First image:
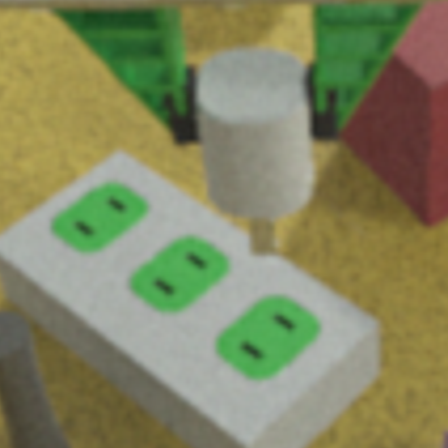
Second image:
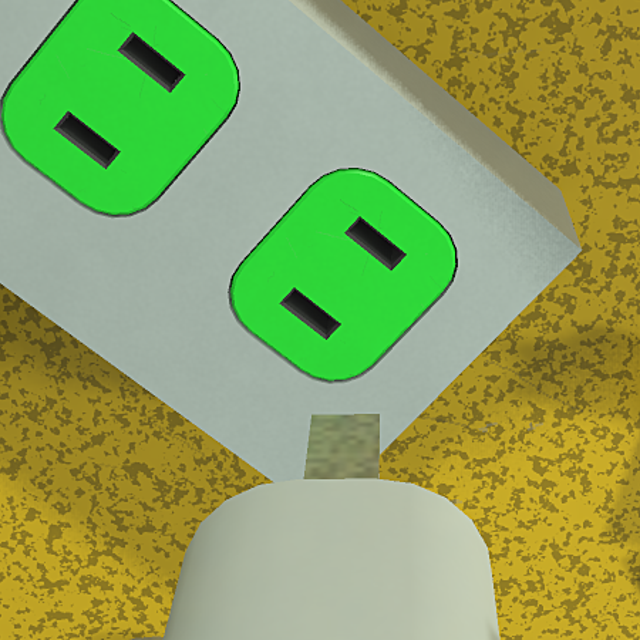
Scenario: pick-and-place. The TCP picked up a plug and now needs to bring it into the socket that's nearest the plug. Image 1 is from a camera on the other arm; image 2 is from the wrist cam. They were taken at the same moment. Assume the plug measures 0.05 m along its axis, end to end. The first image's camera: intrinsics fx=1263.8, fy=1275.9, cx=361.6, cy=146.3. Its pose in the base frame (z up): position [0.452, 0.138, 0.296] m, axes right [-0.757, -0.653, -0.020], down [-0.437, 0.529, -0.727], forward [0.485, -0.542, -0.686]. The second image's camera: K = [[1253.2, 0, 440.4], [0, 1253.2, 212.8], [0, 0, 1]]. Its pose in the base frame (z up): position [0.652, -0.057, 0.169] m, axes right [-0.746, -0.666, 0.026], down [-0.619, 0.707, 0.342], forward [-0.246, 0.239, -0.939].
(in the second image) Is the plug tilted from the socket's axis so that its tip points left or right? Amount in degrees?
left, 0.6 deg
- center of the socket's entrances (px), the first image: [268, 336]

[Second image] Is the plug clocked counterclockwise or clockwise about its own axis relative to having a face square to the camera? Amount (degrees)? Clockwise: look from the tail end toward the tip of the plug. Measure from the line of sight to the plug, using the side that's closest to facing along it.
counterclockwise, 4.0 deg

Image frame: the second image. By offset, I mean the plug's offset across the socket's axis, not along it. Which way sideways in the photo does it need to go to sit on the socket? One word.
left
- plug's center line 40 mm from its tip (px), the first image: [254, 115]

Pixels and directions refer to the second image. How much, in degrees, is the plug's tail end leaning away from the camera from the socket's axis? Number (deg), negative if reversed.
+0.4

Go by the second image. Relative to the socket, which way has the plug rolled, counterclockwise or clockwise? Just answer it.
counterclockwise

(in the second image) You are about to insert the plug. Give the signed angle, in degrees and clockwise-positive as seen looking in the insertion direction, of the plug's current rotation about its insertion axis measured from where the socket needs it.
-41.1°
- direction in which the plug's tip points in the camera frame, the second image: [-0.04, -0.35, 0.94]
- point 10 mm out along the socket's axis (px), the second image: [338, 312]
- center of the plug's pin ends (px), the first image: [265, 235]
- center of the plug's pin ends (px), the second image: [347, 478]
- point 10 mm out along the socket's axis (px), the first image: [265, 312]
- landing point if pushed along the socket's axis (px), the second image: [362, 296]
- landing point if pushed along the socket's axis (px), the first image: [276, 343]

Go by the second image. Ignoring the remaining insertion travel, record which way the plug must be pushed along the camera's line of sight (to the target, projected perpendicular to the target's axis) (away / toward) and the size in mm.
Toward, 2.1 mm

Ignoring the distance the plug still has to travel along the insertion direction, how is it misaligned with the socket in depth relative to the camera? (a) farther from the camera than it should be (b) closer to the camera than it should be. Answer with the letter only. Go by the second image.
a
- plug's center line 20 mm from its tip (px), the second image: [338, 615]
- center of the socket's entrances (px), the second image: [342, 279]

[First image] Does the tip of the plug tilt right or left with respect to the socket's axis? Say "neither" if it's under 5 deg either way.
neither

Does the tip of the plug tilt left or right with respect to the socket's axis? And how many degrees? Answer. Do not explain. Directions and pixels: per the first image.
left, 0.5 deg
